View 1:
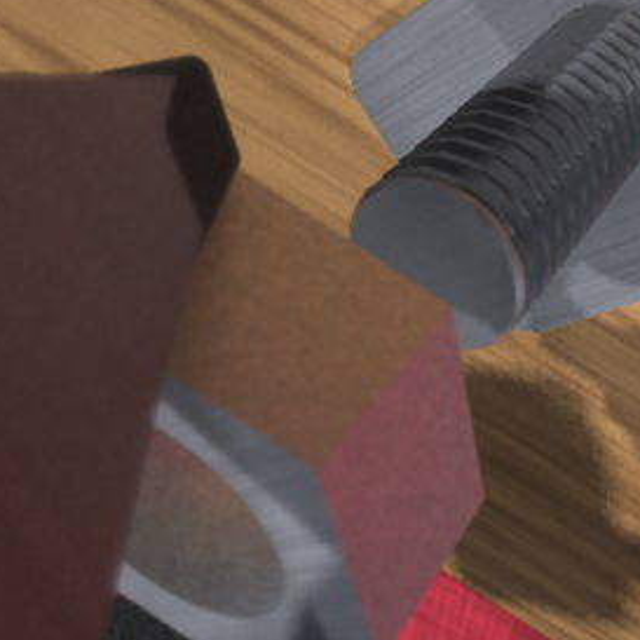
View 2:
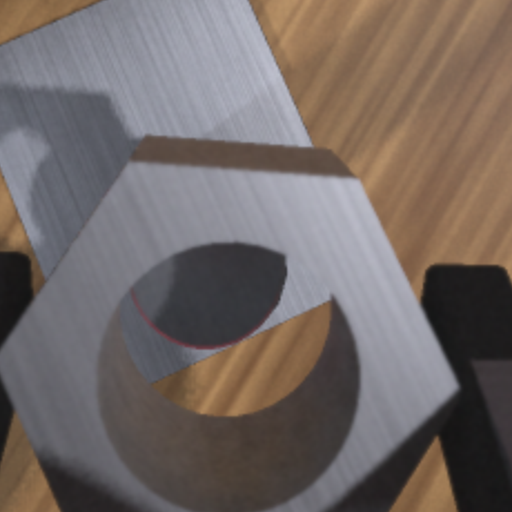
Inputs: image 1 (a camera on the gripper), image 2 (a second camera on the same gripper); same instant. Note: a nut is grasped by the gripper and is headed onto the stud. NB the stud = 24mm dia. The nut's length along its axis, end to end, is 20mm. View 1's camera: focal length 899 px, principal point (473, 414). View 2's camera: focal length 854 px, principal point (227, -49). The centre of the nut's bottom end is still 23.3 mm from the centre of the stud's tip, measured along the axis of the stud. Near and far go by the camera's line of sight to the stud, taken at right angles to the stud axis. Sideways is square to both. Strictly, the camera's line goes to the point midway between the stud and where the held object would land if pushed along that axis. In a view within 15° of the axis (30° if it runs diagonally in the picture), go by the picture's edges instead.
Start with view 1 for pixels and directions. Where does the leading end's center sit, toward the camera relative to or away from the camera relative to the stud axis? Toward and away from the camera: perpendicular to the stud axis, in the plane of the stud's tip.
toward

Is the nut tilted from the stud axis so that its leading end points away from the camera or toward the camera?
away

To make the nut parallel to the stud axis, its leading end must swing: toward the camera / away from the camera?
toward
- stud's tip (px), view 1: (430, 272)
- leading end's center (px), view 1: (296, 371)
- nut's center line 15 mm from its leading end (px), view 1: (199, 473)
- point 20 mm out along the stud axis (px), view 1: (335, 376)
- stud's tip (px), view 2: (205, 268)
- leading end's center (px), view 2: (225, 306)
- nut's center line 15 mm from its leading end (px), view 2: (227, 355)
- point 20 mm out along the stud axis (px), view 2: (202, 310)
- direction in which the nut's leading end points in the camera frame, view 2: [-0.02, 0.09, 1.00]
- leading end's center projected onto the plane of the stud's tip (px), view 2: (225, 257)
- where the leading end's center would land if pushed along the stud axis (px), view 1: (414, 250)

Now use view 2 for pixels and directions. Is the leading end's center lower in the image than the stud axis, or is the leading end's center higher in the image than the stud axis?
higher

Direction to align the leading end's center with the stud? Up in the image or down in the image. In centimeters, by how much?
0.15 cm down
